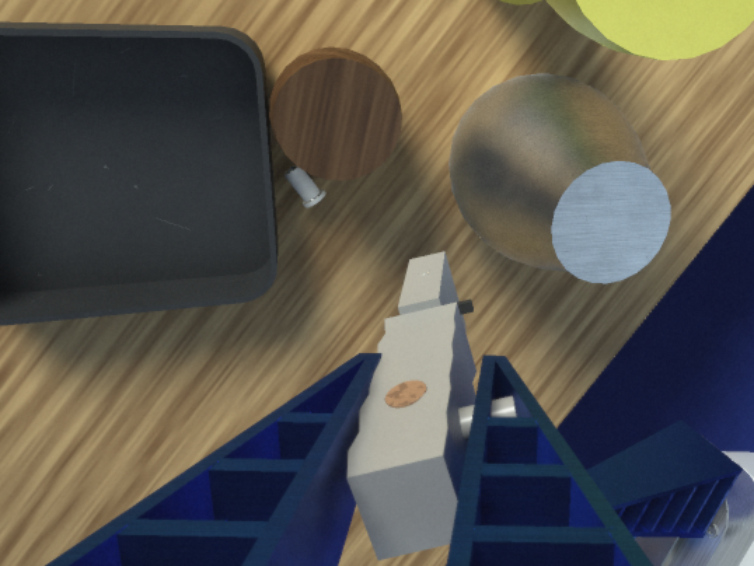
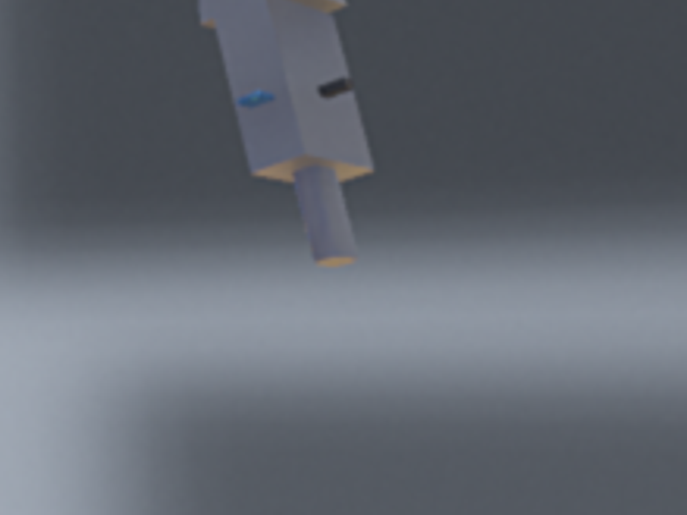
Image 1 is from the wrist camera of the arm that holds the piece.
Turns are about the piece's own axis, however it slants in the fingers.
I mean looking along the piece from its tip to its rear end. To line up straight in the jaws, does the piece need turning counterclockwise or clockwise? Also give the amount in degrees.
counterclockwise, 14°
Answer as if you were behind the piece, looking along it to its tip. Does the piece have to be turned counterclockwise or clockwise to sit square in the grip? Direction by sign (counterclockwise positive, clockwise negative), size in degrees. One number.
-14
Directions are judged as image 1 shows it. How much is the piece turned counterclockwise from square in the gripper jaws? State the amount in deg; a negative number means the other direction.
14
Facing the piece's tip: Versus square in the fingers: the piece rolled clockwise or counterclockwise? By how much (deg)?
clockwise, 14°
